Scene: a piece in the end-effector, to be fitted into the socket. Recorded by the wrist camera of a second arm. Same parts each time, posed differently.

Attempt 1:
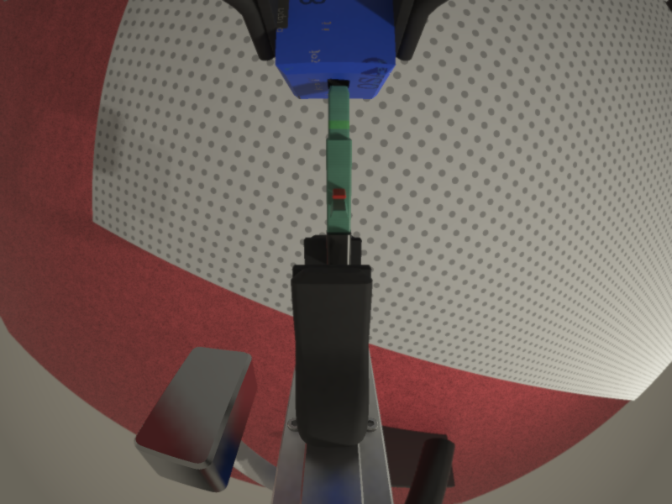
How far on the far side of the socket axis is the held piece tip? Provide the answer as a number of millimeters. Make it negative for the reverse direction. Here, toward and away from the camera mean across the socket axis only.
0
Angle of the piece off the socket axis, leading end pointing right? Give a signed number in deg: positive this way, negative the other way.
0
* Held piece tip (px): [338, 87]
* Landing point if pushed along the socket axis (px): [338, 84]
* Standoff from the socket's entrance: 1 mm

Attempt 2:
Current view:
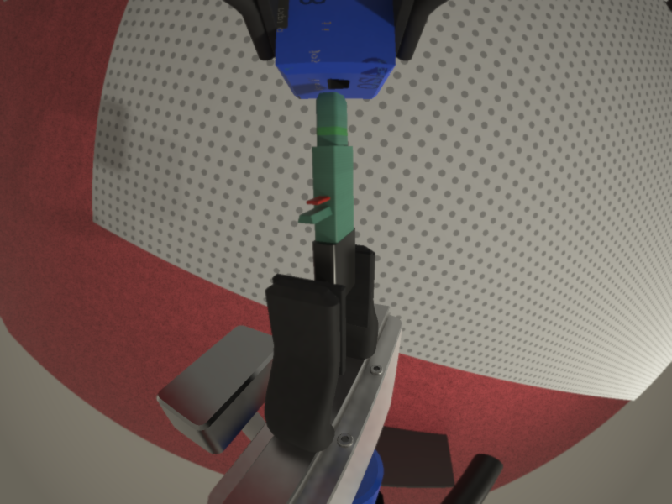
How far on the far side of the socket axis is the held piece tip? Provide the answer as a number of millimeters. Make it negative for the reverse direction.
0
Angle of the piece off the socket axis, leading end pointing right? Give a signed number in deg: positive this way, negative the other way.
-1
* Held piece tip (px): [332, 94]
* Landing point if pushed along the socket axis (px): [332, 84]
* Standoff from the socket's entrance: 3 mm

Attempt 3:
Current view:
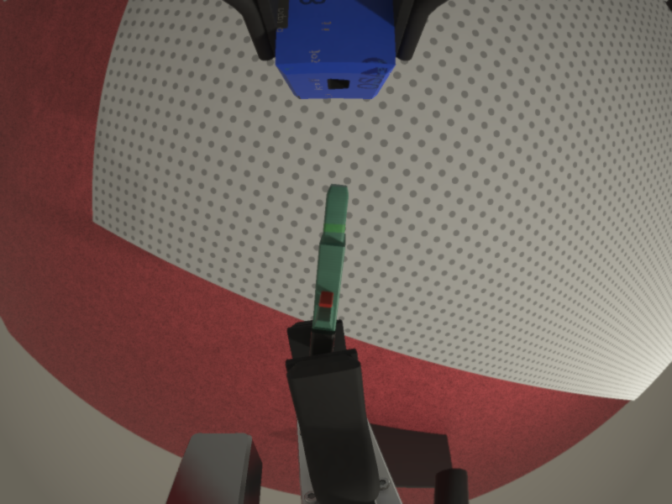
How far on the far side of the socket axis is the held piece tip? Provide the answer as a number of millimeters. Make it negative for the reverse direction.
-3
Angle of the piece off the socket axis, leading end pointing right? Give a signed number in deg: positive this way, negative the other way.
6
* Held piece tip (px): [339, 185]
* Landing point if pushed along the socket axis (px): [339, 81]
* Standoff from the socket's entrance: 25 mm

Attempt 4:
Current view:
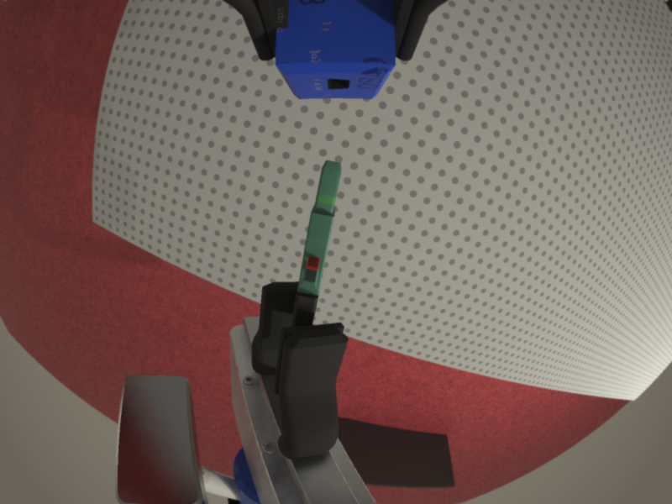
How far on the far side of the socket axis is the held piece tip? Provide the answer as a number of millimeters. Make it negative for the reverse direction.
5
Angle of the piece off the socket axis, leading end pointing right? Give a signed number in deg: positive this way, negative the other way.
12
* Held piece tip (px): [333, 161]
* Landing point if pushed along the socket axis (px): [333, 89]
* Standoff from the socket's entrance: 19 mm

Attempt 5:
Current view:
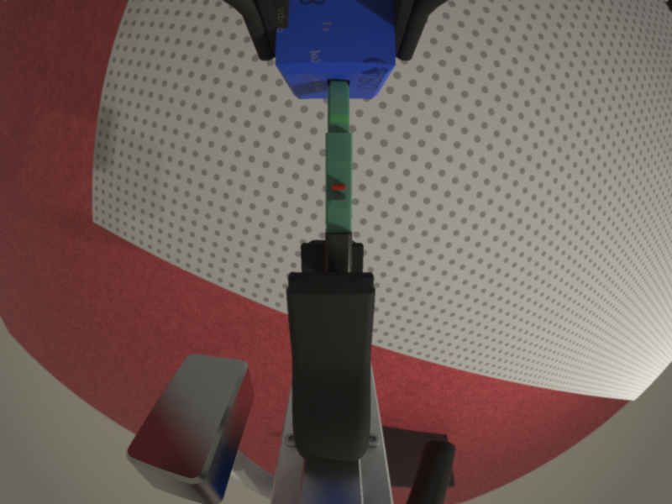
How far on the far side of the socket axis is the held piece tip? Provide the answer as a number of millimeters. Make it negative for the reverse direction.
0
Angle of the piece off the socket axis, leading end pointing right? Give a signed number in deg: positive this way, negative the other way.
0
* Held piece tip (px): [338, 84]
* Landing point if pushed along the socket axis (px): [338, 84]
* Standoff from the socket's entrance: 0 mm

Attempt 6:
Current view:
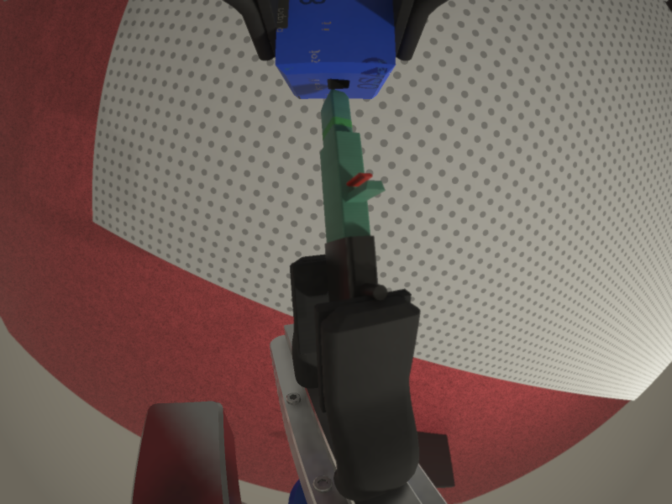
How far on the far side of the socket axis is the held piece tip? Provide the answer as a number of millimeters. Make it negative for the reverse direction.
2
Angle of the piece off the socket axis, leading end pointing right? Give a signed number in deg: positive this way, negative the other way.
-5
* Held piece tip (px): [334, 97]
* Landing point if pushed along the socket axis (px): [334, 86]
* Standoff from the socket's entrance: 3 mm

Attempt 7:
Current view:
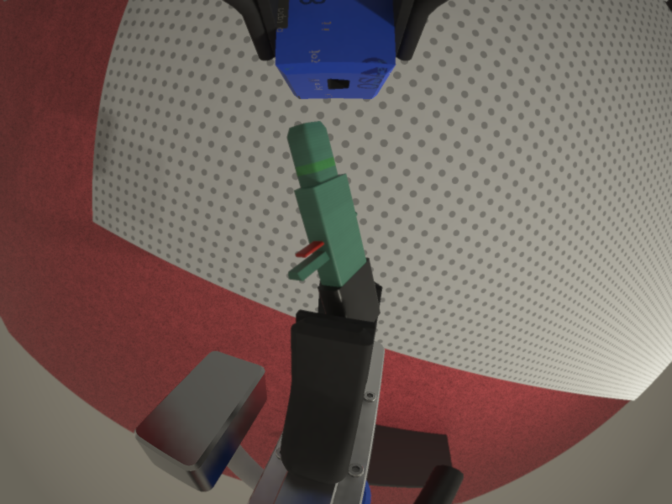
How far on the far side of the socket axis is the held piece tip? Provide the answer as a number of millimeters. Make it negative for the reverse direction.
-8
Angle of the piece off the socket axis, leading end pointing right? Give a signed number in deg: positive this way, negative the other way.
-14
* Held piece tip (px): [306, 124]
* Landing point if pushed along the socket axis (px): [306, 74]
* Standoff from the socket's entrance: 11 mm

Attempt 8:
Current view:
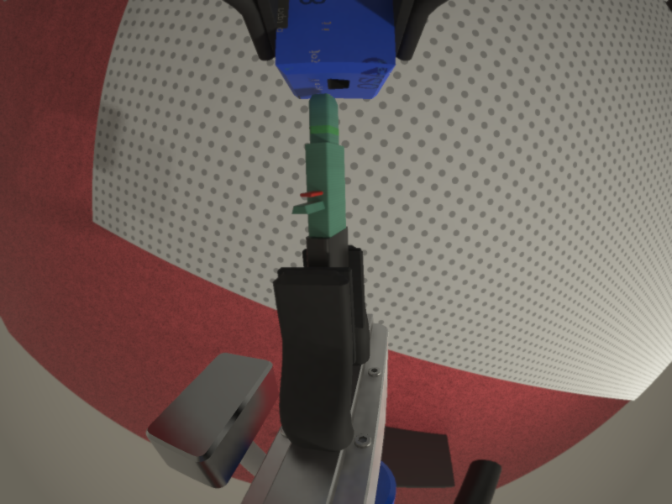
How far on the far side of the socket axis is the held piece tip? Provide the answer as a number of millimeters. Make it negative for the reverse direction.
4
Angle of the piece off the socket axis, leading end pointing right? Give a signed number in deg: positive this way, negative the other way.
-2
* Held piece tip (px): [324, 96]
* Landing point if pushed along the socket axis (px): [324, 88]
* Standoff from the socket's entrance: 2 mm
